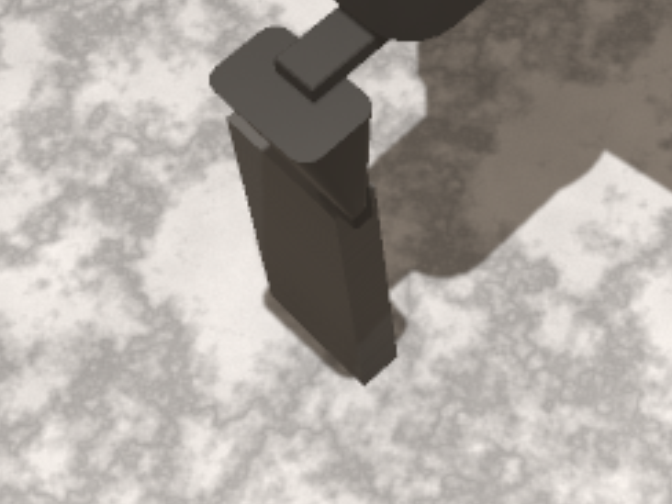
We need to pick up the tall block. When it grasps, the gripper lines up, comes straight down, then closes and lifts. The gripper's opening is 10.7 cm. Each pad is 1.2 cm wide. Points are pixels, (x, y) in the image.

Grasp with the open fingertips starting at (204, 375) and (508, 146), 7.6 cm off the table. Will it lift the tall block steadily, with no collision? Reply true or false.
true
